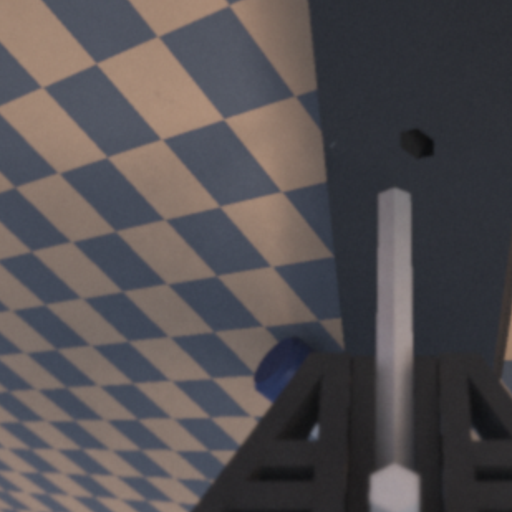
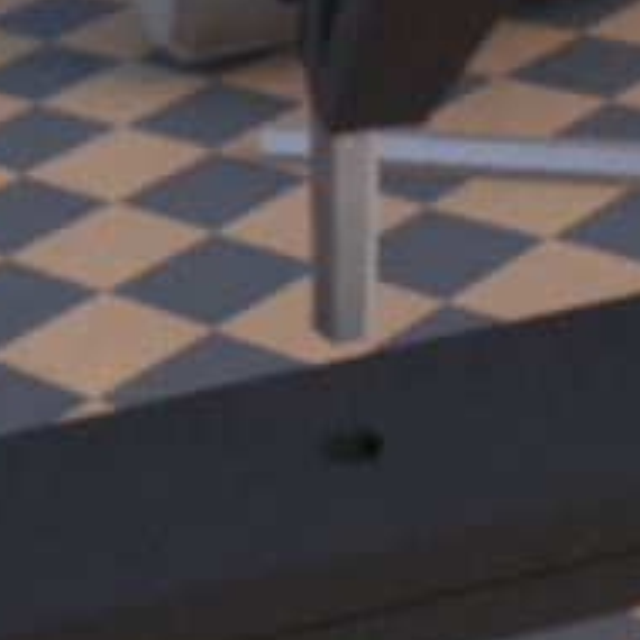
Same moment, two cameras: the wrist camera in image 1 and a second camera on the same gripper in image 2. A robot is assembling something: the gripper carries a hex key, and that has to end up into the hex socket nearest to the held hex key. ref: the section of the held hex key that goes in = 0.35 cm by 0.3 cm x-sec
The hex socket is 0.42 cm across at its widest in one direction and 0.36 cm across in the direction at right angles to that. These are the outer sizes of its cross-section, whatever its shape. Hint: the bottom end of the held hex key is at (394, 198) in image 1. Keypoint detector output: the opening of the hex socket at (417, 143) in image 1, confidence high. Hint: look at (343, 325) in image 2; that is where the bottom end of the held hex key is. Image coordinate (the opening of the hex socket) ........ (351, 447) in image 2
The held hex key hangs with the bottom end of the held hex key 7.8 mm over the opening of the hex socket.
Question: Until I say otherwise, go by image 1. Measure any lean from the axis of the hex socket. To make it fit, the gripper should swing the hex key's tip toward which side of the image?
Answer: Right
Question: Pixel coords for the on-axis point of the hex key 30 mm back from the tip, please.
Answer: (394, 483)
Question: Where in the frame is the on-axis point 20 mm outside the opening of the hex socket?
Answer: (340, 290)
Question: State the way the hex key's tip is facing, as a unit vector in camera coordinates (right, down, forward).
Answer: [0.00, -0.84, 0.54]
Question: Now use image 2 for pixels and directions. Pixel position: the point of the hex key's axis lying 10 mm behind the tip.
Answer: (344, 182)
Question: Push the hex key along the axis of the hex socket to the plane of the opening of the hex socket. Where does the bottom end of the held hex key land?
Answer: (353, 451)
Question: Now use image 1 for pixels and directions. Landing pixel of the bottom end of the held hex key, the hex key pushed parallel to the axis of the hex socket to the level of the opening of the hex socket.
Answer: (422, 145)
